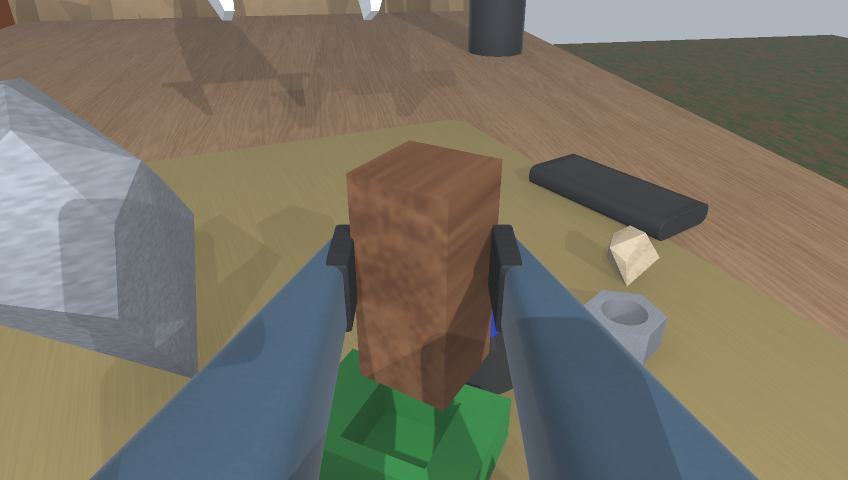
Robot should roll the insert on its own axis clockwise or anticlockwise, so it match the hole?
anticlockwise
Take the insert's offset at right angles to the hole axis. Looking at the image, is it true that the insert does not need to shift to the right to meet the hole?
Yes
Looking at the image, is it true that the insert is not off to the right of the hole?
No
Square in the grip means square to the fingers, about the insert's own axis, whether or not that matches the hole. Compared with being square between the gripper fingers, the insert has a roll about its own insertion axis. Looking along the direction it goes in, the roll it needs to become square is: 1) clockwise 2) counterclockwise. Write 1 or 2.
2
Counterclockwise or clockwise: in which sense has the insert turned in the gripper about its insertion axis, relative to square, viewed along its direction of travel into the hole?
Clockwise
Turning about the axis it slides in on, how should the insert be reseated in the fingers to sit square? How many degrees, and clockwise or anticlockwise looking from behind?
31 degrees anticlockwise
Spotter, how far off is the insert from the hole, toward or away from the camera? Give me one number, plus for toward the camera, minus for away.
-1.6 mm
